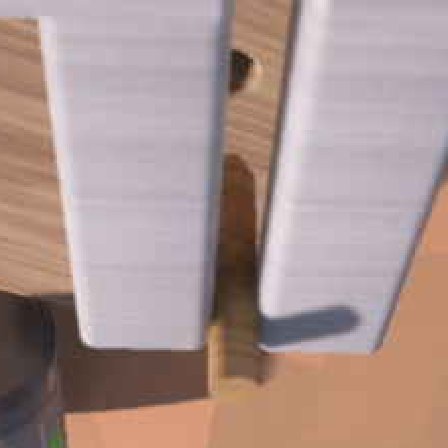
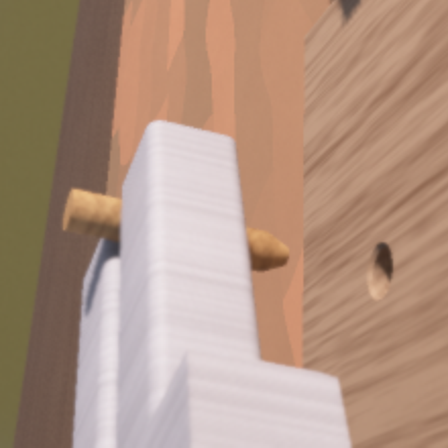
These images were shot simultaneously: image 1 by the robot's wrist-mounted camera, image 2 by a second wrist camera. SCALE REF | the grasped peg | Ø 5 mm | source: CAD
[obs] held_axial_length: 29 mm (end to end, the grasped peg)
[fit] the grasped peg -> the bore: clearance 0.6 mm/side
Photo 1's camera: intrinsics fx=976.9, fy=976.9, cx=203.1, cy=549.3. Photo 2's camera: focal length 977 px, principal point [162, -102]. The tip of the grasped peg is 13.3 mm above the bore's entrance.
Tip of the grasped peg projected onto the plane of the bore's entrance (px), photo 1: [231, 68]
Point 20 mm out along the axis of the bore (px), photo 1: [230, 215]
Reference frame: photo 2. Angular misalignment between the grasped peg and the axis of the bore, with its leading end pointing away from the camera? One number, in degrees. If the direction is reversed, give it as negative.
0
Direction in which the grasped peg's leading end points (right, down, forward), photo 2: [0.95, 0.26, 0.16]
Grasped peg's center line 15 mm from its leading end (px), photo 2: [174, 232]
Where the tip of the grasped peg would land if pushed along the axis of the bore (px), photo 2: [381, 277]
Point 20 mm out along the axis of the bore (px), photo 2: [236, 239]
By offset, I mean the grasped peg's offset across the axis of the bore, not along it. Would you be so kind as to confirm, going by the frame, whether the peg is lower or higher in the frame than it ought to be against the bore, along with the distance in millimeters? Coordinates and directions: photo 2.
Lower, 0.7 mm
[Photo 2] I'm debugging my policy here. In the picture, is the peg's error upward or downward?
Downward
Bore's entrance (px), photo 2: [379, 270]
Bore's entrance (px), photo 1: [229, 74]
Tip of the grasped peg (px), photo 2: [285, 256]
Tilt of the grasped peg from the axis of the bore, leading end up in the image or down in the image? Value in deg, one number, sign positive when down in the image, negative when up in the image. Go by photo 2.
0
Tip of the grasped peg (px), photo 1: [232, 160]
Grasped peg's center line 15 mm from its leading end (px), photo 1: [233, 274]
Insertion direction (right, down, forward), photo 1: [0.00, -0.93, 0.37]
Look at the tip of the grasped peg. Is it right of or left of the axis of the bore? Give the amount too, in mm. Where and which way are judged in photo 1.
Right, 0.2 mm
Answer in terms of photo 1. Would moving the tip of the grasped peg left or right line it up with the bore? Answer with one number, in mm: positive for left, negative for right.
0.2
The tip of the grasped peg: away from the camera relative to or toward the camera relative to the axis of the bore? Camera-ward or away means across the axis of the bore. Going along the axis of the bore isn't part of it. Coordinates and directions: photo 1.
Toward
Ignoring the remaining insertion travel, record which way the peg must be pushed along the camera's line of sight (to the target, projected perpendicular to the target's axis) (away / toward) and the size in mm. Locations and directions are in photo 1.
Away, 0.9 mm
